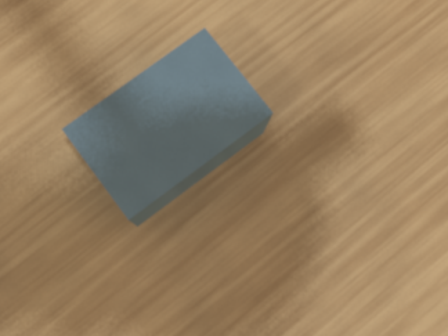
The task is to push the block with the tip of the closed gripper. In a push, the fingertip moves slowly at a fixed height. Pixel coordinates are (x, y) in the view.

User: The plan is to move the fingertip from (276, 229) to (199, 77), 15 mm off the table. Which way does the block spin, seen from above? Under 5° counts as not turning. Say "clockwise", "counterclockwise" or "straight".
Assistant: counterclockwise
